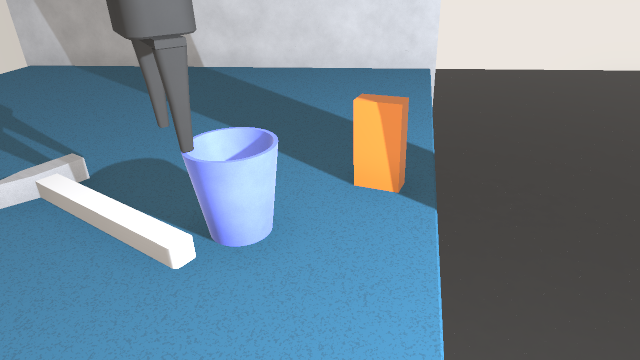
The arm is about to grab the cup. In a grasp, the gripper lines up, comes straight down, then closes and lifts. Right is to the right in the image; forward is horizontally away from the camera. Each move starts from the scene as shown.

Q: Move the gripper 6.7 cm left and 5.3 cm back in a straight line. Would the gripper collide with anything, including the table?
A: No

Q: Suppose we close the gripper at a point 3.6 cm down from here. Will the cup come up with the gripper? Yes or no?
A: No

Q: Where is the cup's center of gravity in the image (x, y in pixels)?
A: (236, 190)
